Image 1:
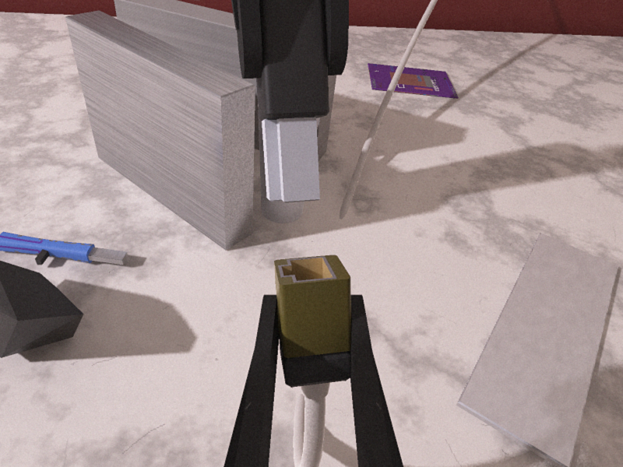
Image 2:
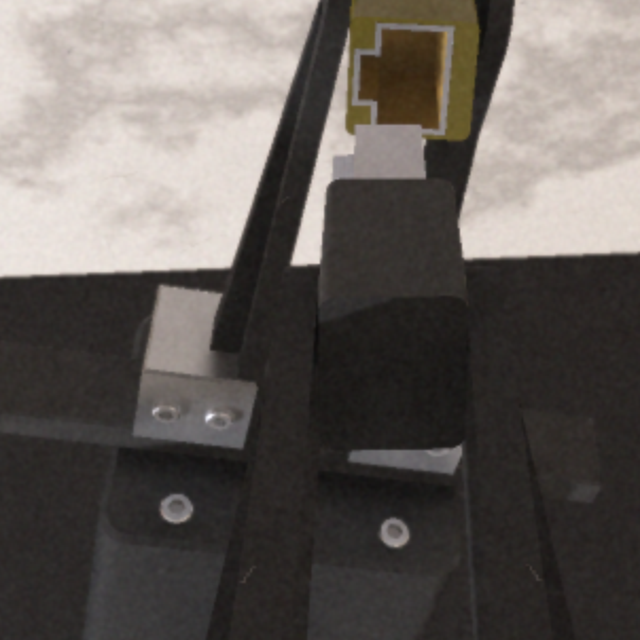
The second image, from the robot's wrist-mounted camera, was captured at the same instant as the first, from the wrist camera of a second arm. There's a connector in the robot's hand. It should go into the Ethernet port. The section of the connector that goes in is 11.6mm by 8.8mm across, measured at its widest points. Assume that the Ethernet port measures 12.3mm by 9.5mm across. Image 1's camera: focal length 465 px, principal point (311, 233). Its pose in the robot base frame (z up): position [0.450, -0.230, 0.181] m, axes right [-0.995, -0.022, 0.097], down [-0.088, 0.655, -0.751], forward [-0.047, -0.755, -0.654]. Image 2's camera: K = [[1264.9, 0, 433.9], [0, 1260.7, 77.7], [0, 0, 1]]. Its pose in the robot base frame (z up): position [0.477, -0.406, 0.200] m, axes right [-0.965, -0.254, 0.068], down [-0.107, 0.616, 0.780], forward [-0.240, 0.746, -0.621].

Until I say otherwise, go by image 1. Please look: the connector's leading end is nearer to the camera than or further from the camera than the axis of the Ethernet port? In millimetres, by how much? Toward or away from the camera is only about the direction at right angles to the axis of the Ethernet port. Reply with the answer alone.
3.6 mm nearer
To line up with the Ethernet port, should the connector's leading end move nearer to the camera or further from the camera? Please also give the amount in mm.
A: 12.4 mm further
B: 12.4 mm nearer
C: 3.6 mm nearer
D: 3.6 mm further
D
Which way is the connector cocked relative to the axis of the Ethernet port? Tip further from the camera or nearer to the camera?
nearer
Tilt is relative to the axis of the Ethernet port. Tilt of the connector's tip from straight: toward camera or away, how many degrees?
Toward, 5°
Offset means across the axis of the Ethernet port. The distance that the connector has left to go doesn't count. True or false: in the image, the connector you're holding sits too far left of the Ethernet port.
True
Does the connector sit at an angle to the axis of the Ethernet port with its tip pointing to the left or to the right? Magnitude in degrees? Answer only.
0 degrees
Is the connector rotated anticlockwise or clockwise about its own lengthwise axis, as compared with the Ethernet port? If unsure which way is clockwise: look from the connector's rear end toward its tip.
anticlockwise
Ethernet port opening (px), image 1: (310, 268)
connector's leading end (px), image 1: (296, 198)
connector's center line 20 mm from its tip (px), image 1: (290, 90)
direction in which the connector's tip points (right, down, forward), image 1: [0.05, 0.98, 0.19]
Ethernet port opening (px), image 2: (411, 79)
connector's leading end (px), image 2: (387, 175)
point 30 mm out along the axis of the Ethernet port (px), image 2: (417, 222)
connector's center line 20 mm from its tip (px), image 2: (390, 272)
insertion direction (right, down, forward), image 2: [-0.04, -0.43, 0.90]
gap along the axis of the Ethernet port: 16.0 mm
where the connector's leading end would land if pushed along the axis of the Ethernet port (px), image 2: (387, 105)
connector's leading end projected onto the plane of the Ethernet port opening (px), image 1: (300, 275)
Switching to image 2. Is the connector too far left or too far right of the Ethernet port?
left
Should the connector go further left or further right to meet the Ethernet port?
right
